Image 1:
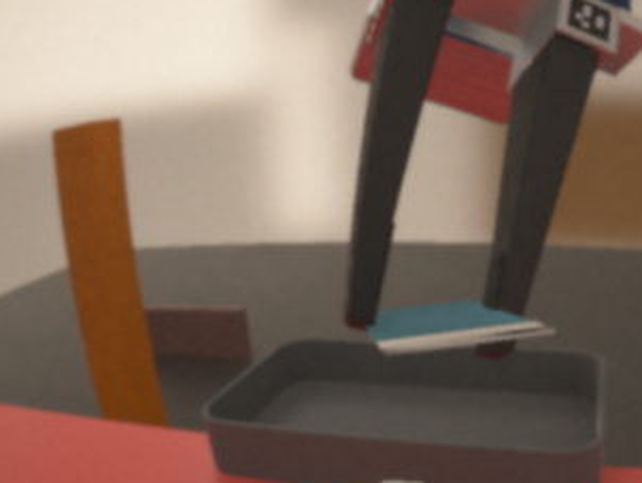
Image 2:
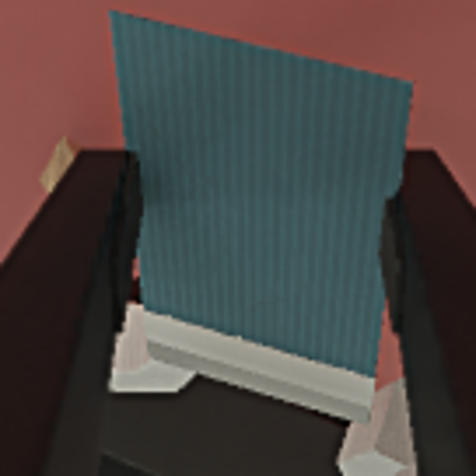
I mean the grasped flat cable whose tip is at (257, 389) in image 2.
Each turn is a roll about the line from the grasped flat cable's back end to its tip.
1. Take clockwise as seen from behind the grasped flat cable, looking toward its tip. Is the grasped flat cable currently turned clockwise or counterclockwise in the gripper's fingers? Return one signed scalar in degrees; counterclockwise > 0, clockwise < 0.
-20
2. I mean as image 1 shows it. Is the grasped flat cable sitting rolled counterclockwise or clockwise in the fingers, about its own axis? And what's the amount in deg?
counterclockwise, 20°
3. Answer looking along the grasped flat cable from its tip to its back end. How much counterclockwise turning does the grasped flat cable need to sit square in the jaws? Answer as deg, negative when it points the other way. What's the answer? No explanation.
-20
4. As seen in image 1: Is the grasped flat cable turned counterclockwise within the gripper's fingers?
yes
